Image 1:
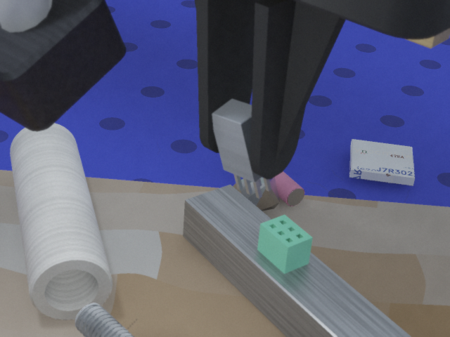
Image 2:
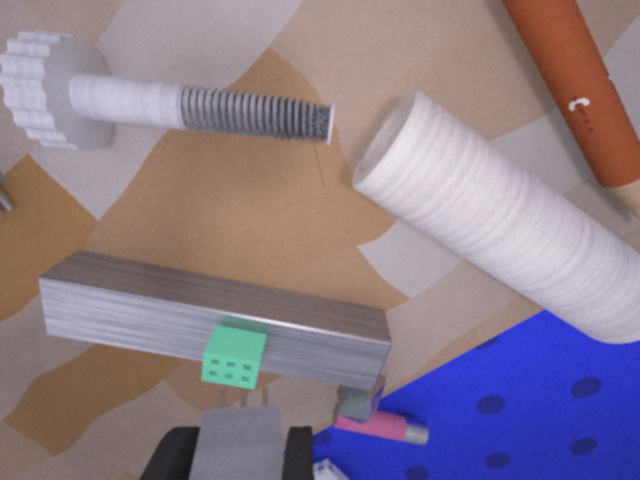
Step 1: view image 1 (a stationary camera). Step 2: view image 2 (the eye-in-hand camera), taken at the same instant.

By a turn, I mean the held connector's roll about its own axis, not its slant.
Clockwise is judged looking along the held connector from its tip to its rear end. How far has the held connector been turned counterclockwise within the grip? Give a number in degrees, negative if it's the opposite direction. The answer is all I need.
4
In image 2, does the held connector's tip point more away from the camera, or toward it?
Away
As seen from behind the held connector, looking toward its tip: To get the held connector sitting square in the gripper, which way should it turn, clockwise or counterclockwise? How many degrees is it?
Counterclockwise, 4 degrees
